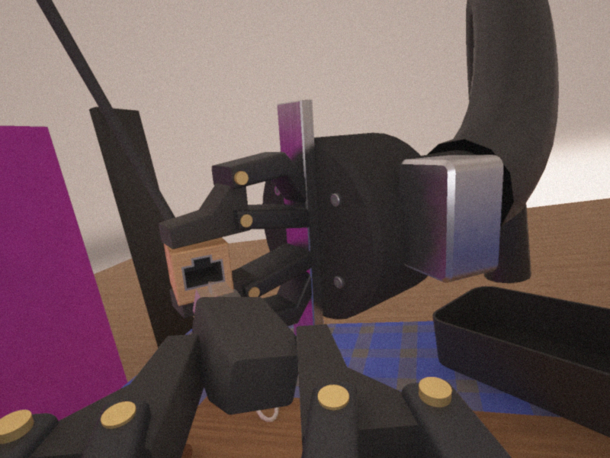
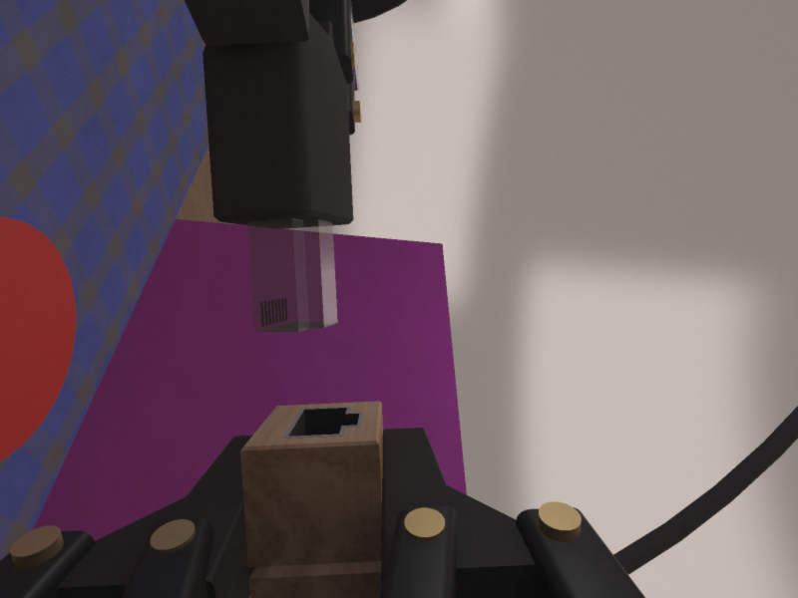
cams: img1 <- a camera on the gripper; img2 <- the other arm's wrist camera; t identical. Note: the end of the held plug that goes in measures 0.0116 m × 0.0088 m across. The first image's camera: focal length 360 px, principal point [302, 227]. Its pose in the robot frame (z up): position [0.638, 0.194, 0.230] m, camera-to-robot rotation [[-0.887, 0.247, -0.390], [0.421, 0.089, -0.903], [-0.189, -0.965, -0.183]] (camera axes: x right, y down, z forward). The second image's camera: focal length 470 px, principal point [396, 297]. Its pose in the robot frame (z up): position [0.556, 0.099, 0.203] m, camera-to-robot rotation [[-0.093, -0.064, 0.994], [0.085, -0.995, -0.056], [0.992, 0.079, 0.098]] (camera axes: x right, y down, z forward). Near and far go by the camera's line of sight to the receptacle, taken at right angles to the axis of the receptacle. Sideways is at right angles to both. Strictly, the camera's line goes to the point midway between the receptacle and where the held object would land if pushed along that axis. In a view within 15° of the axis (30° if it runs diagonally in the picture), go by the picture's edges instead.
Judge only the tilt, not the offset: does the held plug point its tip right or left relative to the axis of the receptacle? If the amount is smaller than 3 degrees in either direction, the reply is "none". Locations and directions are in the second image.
none
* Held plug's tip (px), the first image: [214, 299]
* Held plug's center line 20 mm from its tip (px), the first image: [232, 330]
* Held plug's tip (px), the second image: [296, 326]
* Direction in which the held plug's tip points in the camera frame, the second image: [0.04, 1.00, 0.07]
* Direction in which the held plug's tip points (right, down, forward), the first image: [-0.44, -0.21, 0.87]
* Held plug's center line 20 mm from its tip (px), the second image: [288, 187]
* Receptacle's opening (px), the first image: [204, 274]
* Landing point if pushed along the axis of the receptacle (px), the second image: [301, 421]

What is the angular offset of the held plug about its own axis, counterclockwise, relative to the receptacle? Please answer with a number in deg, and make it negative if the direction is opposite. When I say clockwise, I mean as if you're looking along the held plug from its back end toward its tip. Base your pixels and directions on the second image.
-15
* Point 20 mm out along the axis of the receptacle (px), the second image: [312, 285]
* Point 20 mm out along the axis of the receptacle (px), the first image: [218, 297]
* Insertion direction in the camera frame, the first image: [-0.44, -0.21, 0.87]
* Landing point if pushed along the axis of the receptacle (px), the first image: [204, 282]
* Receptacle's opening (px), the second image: [320, 421]

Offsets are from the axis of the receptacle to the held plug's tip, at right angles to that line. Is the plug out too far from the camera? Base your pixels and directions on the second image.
Yes
